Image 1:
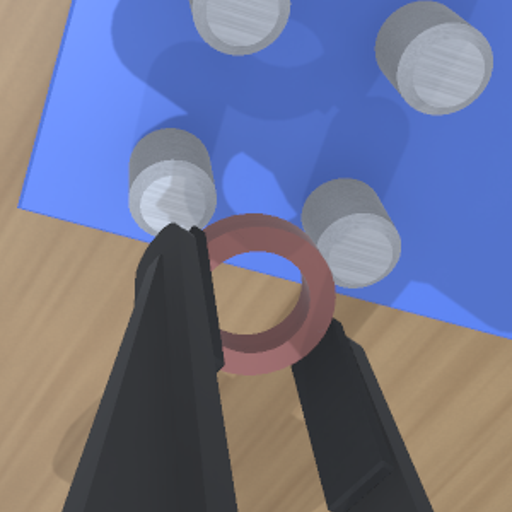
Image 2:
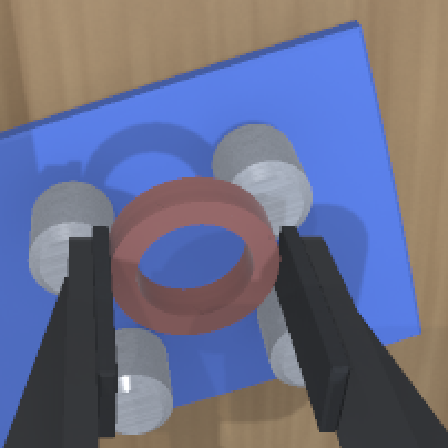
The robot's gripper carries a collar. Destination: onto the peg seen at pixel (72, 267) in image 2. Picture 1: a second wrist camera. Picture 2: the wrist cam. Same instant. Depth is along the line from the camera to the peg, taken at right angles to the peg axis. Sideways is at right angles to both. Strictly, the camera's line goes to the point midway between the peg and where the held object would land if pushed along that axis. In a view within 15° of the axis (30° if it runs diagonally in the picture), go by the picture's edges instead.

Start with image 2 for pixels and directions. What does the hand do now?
Swing the collar's back end 7 degrees nearer to the camera, pivoting on its leading end. Move the collar 18.7 mm to the left and 9.4 mm further from the camera. Then guide it straight on.
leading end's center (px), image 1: [248, 286]
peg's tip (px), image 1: [360, 257]
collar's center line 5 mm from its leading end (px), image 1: [253, 299]
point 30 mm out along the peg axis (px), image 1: [407, 358]
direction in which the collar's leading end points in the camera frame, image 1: [-0.03, -0.36, 0.93]
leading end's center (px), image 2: [189, 245]
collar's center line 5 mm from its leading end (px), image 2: [194, 266]
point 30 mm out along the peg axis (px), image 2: [72, 381]
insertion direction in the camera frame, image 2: [0.00, -0.47, 0.88]
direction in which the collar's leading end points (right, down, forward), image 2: [-0.04, -0.57, 0.82]
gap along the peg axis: 11.8 mm
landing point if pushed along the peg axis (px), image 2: [181, 207]
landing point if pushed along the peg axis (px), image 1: [240, 251]
